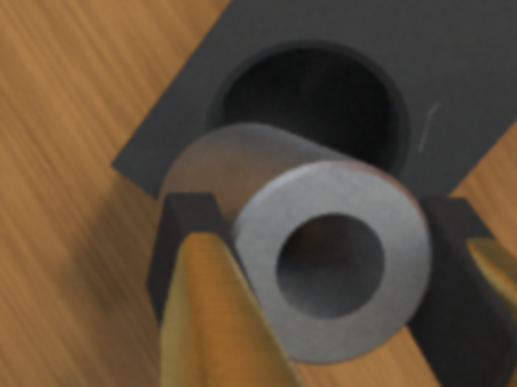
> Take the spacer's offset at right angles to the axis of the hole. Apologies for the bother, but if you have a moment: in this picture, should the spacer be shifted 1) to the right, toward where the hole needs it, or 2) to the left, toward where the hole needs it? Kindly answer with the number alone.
1

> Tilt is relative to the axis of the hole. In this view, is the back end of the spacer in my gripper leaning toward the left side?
No

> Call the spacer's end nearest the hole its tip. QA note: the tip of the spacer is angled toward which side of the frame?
Left

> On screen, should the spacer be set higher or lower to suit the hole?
higher
